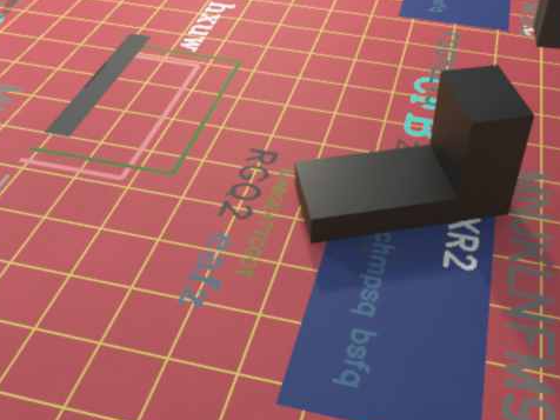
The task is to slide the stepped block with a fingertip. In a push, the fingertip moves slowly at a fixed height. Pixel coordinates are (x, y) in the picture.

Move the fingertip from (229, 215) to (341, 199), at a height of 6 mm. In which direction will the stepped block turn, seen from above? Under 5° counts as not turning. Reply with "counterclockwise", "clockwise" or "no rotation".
no rotation
